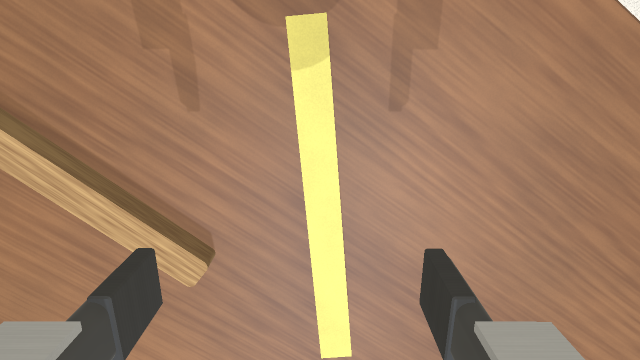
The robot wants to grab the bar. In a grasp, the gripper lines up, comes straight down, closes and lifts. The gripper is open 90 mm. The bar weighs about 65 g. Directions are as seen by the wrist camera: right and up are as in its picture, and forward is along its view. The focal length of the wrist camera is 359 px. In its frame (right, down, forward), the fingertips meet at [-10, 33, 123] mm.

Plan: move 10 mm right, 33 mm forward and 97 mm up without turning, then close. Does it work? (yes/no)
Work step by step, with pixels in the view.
Open fingertips: [217, 34] and [423, 34]
Their height above the table: 15 mm
Way in: clear.
The fingers overlap it by 10 mm from their tips.
Width at the pads: 16 mm
Once gripped, the pads press on it head-on.
Weight: about 65 g
Center of mass: [323, 202], 80 mm horizontally from the middle of where it's gripped
The pads can hold that.
Answer: yes

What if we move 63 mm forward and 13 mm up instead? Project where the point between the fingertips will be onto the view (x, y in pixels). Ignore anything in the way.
[300, 219]

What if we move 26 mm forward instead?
[295, 259]
